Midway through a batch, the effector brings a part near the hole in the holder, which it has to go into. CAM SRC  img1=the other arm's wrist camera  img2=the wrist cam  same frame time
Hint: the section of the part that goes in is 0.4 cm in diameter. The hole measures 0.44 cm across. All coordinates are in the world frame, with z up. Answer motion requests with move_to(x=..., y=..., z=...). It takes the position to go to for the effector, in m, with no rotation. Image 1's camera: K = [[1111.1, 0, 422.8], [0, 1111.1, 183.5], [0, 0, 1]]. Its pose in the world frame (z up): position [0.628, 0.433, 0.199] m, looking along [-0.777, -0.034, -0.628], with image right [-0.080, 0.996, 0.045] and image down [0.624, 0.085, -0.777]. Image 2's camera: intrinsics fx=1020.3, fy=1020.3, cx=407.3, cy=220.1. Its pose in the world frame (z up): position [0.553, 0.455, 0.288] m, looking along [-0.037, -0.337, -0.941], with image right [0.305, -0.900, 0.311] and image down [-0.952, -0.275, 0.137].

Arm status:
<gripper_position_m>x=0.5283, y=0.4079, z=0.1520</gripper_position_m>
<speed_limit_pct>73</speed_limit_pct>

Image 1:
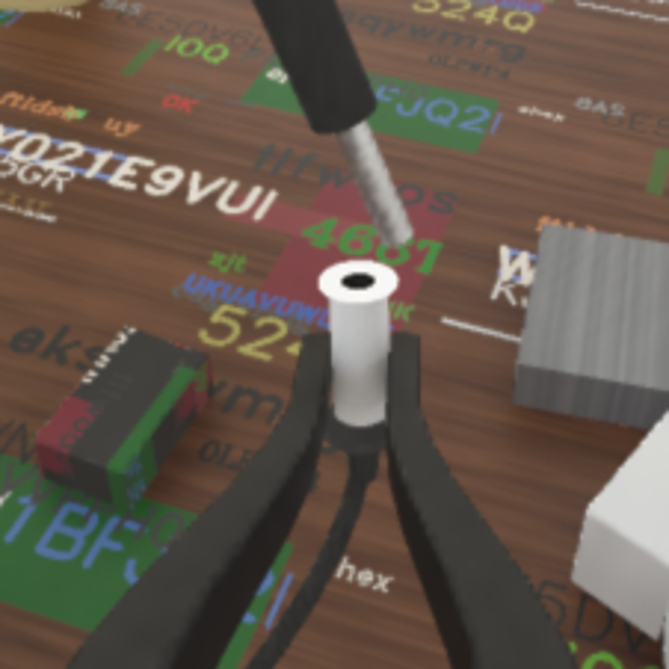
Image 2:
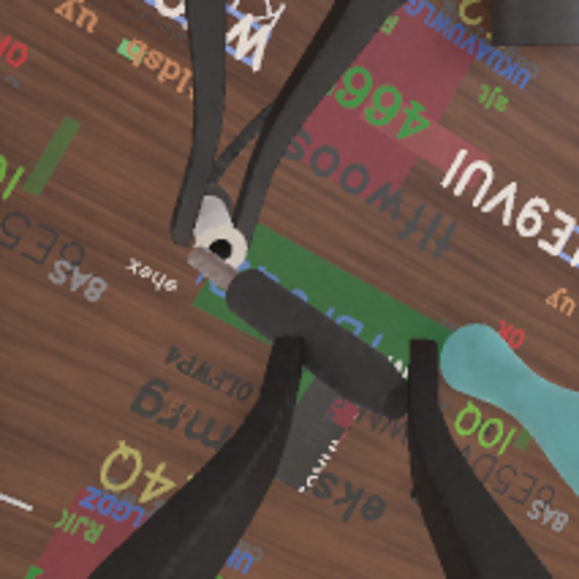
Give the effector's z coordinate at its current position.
0.1520
